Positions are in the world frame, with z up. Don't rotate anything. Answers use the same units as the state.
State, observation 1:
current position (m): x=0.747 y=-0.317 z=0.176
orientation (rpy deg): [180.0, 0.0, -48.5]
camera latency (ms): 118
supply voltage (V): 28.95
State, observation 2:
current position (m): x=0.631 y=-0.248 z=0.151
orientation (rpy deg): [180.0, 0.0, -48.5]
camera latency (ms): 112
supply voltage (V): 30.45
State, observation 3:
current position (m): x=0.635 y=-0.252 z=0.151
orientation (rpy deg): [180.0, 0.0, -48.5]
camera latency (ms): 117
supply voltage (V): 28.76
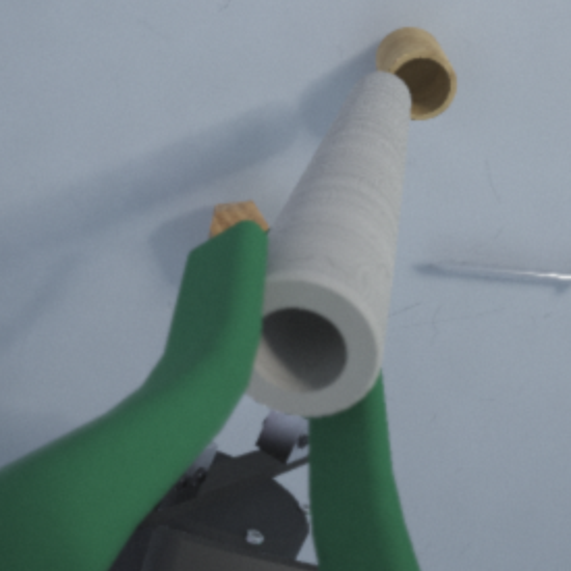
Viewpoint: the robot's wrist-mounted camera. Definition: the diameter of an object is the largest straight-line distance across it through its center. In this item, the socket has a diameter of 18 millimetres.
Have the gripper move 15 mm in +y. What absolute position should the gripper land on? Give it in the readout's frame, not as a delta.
x=0.635 y=-0.237 z=0.151
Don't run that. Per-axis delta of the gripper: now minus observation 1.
x=-0.112 y=0.065 z=-0.025
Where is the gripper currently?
x=0.635 y=-0.252 z=0.151
